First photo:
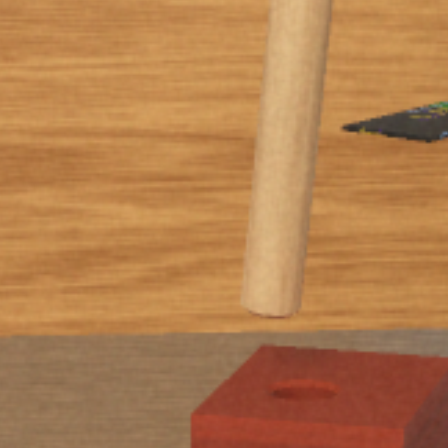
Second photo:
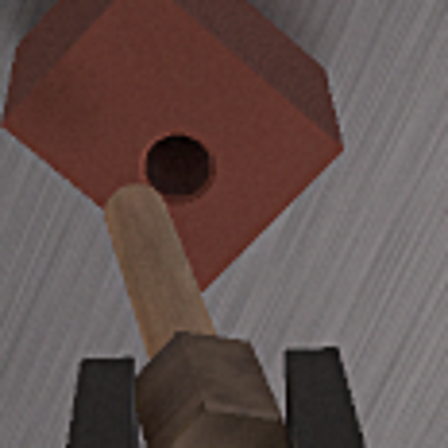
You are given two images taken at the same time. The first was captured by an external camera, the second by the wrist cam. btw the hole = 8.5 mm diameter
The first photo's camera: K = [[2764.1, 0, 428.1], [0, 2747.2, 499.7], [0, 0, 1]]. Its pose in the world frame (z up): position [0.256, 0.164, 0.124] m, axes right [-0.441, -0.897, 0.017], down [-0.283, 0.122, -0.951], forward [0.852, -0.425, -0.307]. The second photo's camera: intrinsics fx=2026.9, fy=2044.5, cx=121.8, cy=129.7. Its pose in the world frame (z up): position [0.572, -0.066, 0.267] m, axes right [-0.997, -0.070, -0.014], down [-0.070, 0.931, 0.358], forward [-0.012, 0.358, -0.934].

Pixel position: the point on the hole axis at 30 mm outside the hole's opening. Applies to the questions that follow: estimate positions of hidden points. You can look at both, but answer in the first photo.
x=304, y=154
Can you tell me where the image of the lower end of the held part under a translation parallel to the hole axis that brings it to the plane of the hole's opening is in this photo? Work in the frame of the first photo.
x=270, y=381
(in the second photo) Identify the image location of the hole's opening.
x=177, y=168
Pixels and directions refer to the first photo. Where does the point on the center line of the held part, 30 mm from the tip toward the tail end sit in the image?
x=293, y=79
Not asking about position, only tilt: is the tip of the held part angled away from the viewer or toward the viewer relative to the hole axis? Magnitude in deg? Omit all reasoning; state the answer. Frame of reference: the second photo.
Away, 2°
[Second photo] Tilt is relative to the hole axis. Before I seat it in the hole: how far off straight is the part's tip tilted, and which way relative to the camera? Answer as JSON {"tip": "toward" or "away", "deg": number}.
{"tip": "away", "deg": 2}
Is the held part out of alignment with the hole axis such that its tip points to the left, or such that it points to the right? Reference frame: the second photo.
Left
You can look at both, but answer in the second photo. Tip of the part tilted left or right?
Left
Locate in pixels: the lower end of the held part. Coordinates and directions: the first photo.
x=270, y=309
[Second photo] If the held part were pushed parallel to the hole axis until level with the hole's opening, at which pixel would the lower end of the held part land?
x=135, y=181
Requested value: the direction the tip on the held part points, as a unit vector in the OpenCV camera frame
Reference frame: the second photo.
[-0.12, -0.32, 0.94]
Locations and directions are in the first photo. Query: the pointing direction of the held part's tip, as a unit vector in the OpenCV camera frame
[-0.12, 0.91, 0.40]
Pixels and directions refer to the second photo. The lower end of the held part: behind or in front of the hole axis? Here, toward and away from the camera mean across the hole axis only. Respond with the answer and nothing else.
Behind
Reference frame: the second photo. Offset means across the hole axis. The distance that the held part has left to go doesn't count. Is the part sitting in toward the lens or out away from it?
out
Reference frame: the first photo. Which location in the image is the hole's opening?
x=303, y=389
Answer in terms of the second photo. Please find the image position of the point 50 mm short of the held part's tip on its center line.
x=199, y=393
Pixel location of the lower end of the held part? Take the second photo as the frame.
x=134, y=211
